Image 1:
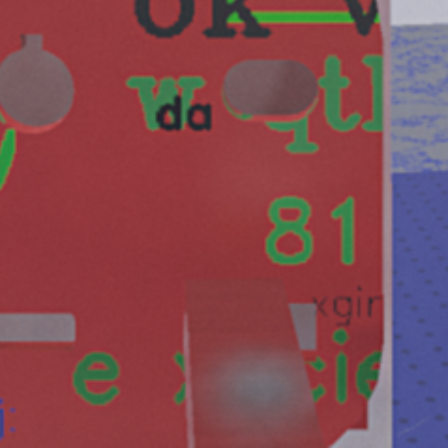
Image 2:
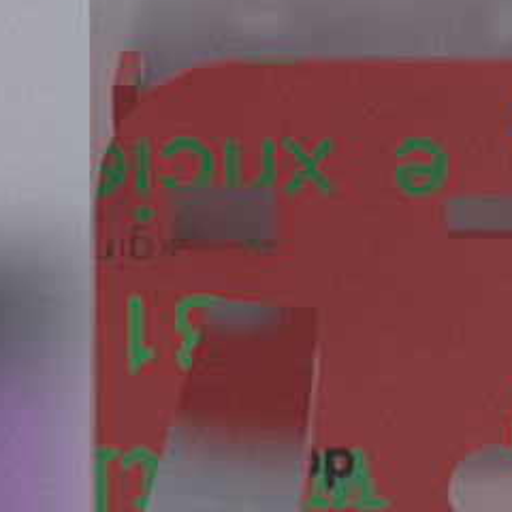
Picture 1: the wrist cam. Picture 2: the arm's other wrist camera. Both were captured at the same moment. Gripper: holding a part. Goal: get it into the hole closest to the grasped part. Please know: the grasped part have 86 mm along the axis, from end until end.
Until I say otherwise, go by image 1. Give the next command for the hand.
Tilt the part's tail end 7° to the left, pivoting on its tip. Move the part 5.4 mm to the right and 8.5 mm further from the camera. Then slide it straight in.
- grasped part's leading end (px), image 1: (233, 308)
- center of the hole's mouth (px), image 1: (270, 332)
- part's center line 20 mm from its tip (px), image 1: (243, 381)
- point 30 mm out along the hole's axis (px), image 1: (260, 446)
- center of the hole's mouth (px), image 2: (223, 217)
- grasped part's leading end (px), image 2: (263, 337)
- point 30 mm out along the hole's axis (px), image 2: (228, 312)
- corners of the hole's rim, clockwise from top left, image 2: (171, 184), (275, 184), (275, 250), (171, 250)
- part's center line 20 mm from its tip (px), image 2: (247, 420)
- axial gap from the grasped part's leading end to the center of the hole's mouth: 13.8 mm
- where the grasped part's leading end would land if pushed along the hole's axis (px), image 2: (258, 292)
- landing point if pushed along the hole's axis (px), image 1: (239, 267)
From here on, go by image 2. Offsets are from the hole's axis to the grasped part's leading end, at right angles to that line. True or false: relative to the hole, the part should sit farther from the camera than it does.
False
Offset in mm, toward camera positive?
-9.5 mm
